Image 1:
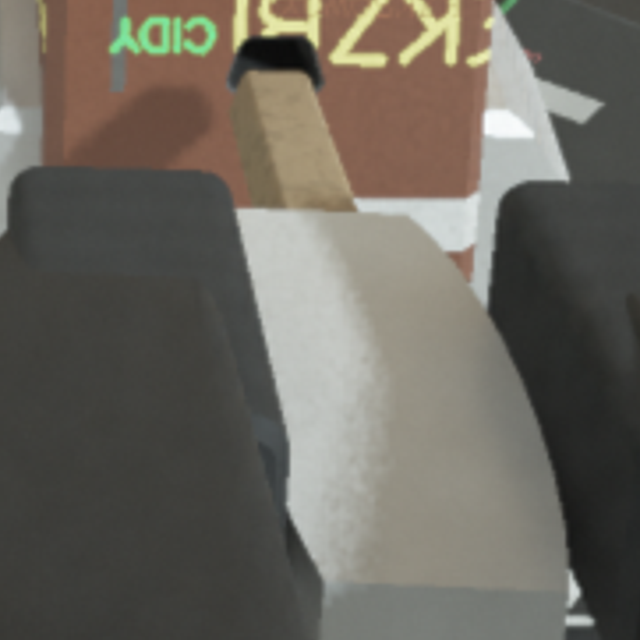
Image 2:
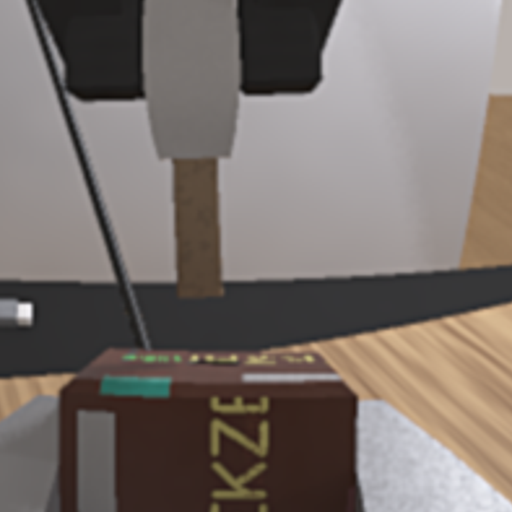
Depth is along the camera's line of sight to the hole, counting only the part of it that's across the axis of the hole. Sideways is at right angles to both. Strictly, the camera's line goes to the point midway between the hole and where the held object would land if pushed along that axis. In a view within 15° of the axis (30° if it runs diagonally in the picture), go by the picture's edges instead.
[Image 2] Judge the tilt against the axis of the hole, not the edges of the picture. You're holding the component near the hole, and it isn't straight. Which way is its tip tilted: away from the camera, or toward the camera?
away
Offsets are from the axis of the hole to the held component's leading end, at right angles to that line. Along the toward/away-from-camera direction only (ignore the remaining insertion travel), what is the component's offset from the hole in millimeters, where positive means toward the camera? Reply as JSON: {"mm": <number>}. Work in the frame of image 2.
{"mm": -1.1}
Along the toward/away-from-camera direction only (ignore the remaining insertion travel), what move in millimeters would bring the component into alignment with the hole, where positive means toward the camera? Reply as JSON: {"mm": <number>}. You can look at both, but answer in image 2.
{"mm": 1.1}
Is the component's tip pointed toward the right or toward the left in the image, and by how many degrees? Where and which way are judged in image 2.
Toward the right, 3°
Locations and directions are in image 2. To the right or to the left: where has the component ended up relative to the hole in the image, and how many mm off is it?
To the left, 1.5 mm
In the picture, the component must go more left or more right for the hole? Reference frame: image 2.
More right
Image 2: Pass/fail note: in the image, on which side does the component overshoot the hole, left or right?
Left
